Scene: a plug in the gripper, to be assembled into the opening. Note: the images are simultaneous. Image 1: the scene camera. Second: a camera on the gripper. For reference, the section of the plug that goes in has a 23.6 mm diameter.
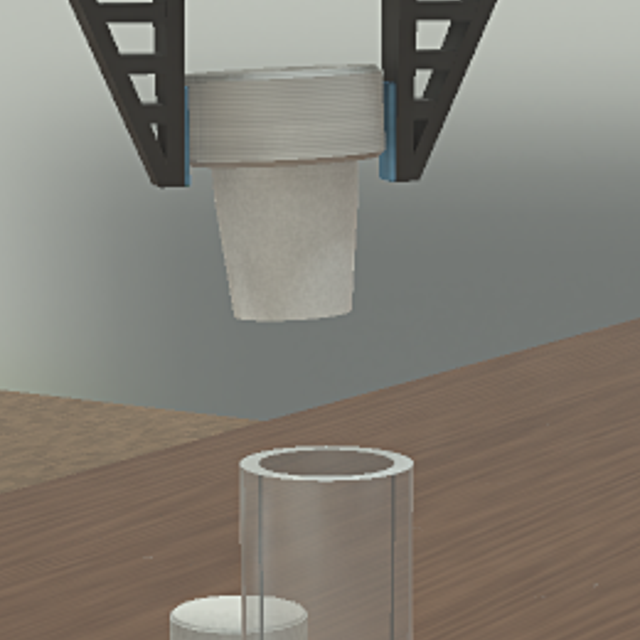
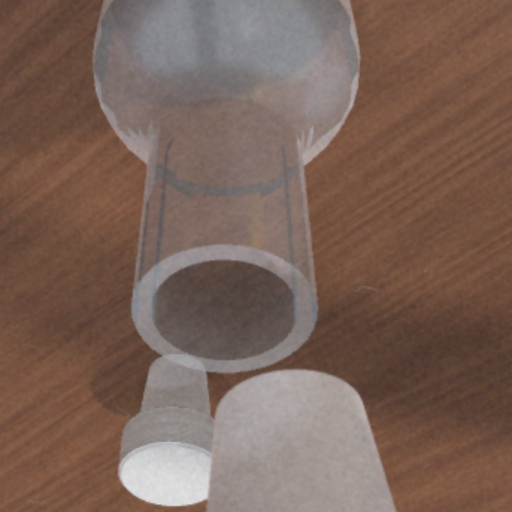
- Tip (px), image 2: x=289, y=415
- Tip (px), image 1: x=292, y=313
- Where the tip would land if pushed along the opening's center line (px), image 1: x=294, y=478

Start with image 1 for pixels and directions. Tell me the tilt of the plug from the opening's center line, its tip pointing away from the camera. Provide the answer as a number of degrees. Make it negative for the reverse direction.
-1

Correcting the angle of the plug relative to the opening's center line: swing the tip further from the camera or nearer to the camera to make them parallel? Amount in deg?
1 deg further

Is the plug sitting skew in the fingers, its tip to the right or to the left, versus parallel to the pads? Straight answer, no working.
Right

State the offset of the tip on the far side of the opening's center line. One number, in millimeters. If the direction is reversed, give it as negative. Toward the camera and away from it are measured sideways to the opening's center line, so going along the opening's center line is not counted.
-13.3

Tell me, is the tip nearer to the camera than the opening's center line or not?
Yes
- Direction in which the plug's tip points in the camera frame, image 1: [0.05, 0.96, 0.28]
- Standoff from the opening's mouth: 27.9 mm
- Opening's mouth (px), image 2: x=224, y=312
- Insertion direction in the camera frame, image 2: [0.02, -0.56, 0.83]
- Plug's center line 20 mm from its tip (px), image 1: x=286, y=190

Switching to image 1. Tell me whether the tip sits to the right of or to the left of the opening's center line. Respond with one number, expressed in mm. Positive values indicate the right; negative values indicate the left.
-5.6

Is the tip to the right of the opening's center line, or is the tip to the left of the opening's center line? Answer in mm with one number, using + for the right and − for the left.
-5.6

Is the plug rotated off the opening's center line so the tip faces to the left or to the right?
Right

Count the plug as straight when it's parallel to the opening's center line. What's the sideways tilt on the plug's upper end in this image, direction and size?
Left, 3°
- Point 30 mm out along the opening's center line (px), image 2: x=223, y=481
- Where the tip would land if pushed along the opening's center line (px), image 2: x=280, y=261
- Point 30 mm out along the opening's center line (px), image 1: x=326, y=289
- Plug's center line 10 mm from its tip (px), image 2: x=296, y=487
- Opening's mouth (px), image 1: x=326, y=462

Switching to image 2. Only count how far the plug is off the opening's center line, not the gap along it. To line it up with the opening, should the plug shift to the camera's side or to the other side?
the other side

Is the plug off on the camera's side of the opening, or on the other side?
the camera's side
